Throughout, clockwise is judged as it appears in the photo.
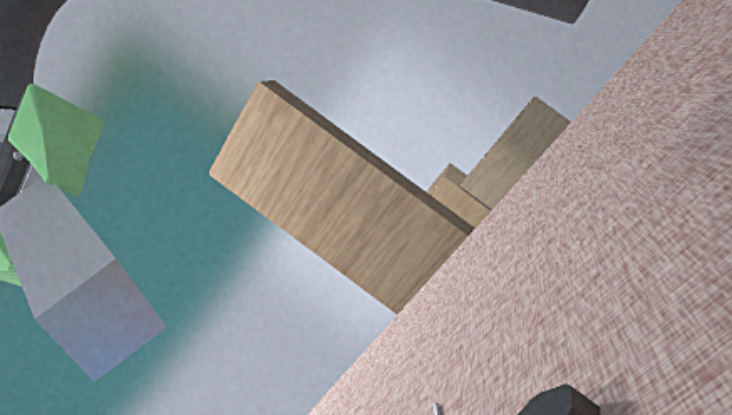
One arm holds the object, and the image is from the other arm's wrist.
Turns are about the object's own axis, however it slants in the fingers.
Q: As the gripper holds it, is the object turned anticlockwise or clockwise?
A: clockwise
